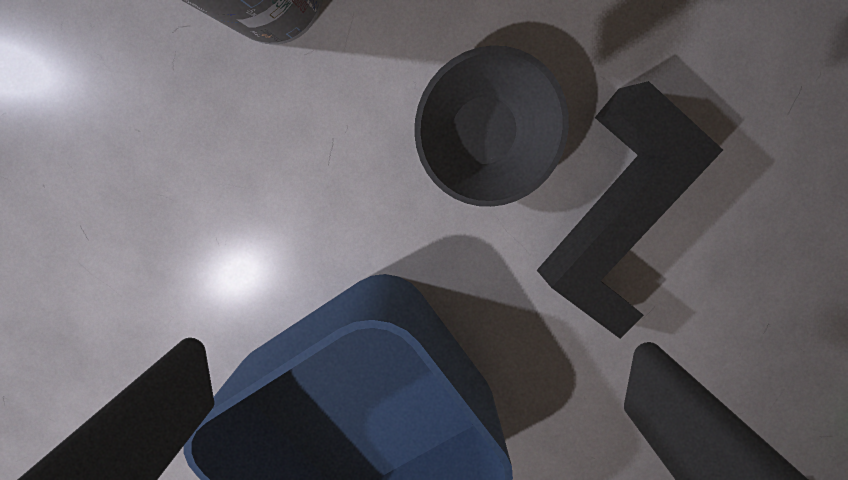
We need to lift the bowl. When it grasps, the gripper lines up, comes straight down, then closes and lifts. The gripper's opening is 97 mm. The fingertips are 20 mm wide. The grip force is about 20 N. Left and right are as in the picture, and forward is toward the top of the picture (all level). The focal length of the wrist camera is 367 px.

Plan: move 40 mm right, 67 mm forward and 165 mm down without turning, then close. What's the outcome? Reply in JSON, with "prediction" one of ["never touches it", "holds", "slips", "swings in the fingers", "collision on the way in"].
{"prediction": "holds"}

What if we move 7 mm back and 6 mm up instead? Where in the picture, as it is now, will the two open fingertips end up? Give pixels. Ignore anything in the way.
[203, 415] and [637, 419]

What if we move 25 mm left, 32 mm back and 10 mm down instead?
[161, 451] and [503, 454]

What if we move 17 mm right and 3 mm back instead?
[287, 382] and [696, 386]
